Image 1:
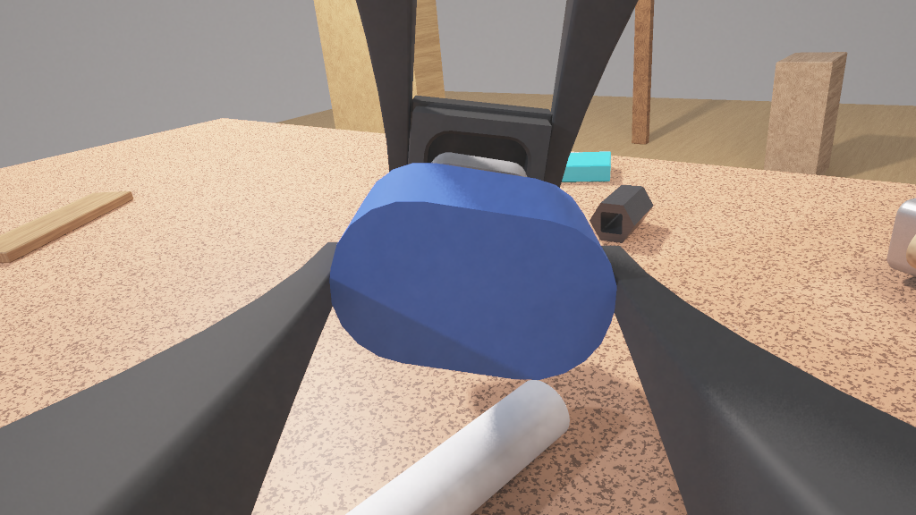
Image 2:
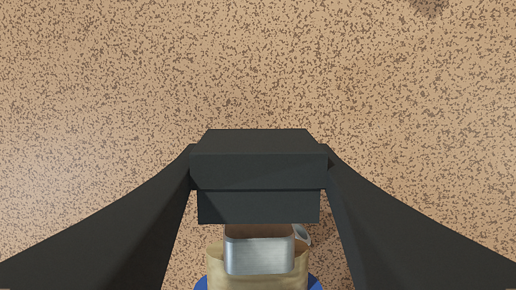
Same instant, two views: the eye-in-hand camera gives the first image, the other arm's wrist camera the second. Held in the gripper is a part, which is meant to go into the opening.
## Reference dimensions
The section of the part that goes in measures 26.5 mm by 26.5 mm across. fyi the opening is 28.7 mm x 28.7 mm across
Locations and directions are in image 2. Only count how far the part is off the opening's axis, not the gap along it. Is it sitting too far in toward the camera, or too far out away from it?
Too far out away from it
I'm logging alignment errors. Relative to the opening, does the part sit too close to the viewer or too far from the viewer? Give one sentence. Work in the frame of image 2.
It sits too far from the viewer.
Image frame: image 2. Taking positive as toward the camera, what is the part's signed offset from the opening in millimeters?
-2 mm
